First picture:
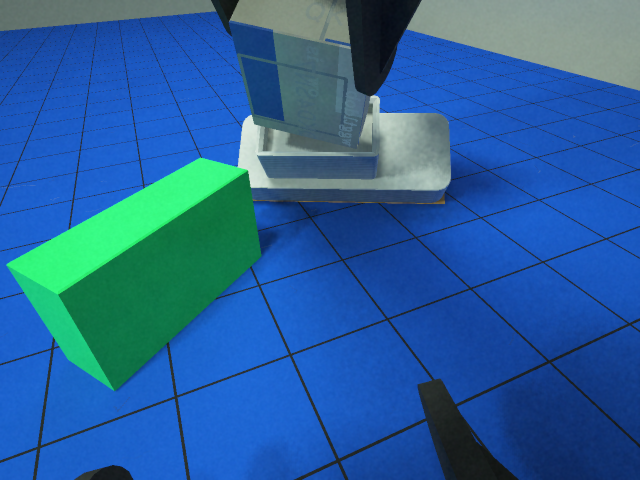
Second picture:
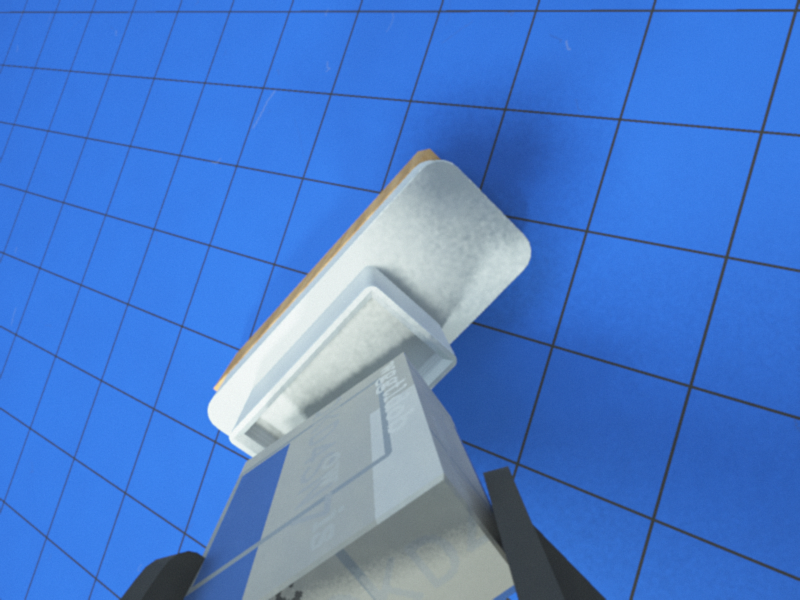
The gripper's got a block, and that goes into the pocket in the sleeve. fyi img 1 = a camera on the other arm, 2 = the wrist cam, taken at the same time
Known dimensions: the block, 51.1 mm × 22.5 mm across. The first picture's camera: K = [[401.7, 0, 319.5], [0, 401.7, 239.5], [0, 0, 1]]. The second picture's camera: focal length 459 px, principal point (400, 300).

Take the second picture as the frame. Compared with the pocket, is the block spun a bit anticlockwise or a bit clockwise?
clockwise
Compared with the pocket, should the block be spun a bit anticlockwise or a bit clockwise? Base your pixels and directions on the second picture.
anticlockwise
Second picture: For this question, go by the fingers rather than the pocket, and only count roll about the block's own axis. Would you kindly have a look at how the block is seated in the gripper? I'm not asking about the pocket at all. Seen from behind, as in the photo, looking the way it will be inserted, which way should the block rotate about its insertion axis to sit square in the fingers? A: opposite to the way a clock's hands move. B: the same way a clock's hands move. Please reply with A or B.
B
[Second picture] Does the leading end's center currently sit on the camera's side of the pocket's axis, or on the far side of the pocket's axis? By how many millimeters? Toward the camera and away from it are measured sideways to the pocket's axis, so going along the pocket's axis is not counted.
4 mm to the far side
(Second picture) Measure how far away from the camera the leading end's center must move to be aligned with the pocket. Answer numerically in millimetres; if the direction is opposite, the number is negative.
-4
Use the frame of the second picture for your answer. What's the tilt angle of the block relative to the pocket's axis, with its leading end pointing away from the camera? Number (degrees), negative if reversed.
6
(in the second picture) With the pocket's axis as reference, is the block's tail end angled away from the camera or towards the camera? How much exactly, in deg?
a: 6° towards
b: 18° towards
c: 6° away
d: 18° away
a
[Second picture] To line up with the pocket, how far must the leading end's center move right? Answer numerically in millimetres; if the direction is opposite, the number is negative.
-2
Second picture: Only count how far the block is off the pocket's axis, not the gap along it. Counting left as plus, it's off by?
-2 mm
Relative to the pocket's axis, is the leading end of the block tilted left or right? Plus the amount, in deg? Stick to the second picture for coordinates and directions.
0°
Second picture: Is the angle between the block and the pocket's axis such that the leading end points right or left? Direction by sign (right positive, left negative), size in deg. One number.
0
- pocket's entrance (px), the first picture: (317, 125)
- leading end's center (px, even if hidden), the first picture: (311, 118)
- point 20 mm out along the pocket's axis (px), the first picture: (314, 102)
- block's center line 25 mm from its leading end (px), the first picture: (310, 82)
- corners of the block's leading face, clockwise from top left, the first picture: (269, 89), (366, 112), (356, 148), (255, 124)
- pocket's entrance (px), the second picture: (342, 399)
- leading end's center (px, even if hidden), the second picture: (349, 438)
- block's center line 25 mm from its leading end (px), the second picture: (347, 492)
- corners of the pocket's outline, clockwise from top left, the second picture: (372, 299), (444, 361), (316, 489), (242, 437)
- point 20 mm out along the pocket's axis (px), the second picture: (340, 438)
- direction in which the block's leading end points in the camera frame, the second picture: [-0.09, -0.17, 0.98]
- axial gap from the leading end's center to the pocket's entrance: 14 mm
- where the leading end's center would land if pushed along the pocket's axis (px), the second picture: (350, 412)
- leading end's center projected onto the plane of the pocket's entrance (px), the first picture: (314, 132)
